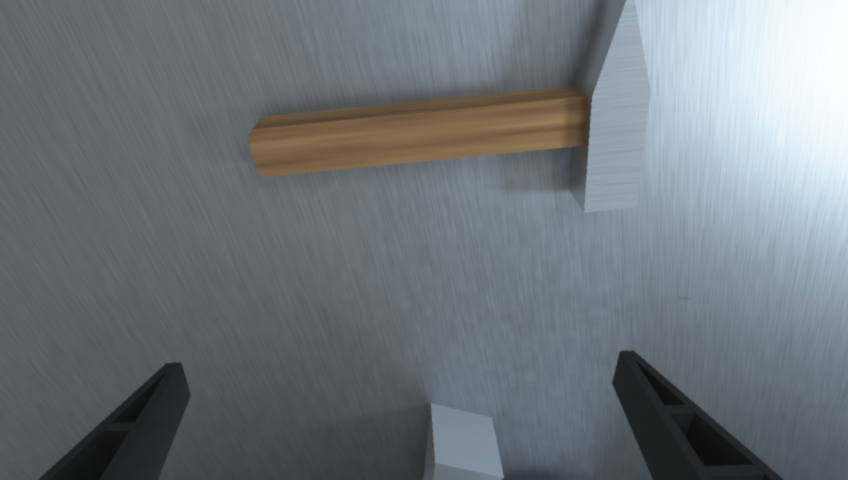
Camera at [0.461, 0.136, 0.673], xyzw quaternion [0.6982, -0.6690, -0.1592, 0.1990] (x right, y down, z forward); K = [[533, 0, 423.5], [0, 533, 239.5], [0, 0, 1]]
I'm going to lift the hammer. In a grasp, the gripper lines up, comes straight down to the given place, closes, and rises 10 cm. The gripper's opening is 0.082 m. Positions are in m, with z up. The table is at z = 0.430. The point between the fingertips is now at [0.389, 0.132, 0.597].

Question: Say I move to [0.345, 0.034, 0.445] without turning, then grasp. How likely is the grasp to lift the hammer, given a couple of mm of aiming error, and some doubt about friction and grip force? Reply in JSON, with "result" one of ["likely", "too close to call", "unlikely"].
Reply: {"result": "unlikely"}

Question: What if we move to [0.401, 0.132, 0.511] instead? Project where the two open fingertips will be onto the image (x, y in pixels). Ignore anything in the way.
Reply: [273, 155] and [529, 152]

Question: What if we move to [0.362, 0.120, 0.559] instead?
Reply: [294, 352] and [587, 345]
